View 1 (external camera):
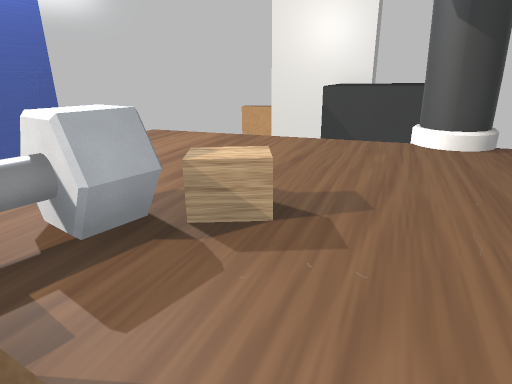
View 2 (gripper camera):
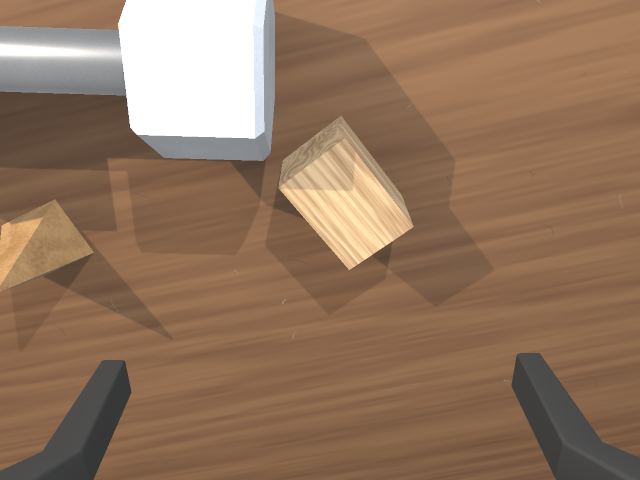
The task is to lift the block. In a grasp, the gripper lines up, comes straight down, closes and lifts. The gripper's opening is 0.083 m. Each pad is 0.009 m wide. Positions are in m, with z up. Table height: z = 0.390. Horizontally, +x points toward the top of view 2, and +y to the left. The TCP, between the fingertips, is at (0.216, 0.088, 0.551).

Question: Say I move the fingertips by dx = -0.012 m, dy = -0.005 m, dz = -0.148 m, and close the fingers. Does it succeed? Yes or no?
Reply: Yes

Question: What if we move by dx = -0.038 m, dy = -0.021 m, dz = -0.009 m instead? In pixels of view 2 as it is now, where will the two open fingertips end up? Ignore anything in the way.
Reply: (243, 468) and (561, 463)
